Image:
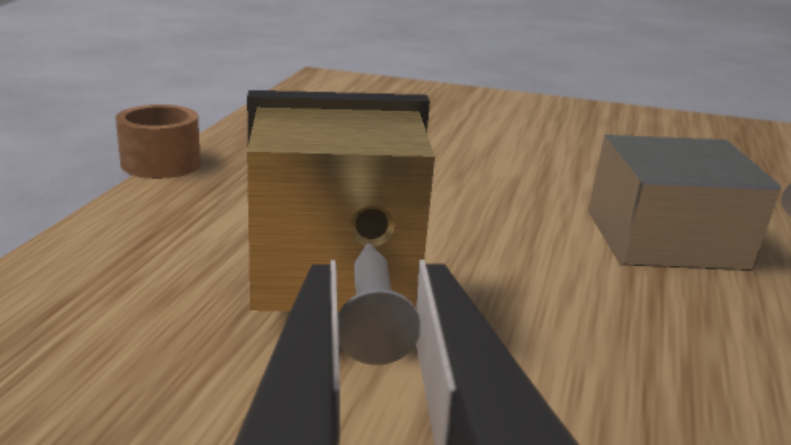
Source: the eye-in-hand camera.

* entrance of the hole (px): [372, 226]
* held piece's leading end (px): [368, 245]
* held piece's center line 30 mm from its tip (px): [378, 329]
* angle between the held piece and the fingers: 0°
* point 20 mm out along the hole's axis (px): [378, 274]
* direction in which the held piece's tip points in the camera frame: [0.00, -0.52, 0.86]
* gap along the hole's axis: 8.1 mm
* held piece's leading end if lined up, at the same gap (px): [374, 244]
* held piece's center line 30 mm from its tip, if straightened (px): [378, 329]
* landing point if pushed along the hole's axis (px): [366, 227]

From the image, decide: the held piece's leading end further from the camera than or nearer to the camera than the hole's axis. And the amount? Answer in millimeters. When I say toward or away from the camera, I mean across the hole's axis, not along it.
further, 0.1 mm

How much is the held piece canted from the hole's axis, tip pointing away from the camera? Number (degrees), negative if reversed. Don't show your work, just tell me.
0
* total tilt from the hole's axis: 0°
